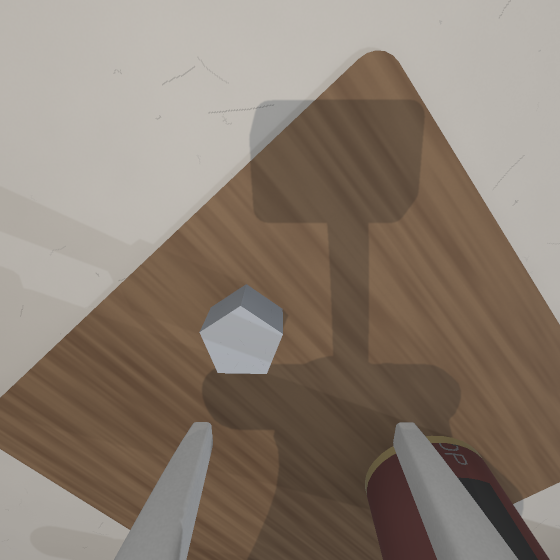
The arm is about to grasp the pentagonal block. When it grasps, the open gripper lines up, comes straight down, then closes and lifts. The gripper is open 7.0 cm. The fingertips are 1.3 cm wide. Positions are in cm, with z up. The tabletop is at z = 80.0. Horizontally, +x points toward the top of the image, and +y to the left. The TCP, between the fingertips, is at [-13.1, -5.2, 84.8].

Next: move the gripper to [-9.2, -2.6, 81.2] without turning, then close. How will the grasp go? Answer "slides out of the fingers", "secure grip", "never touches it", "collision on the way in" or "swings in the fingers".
slides out of the fingers

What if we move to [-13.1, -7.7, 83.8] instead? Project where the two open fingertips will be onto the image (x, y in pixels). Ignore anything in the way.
[276, 414] and [446, 414]
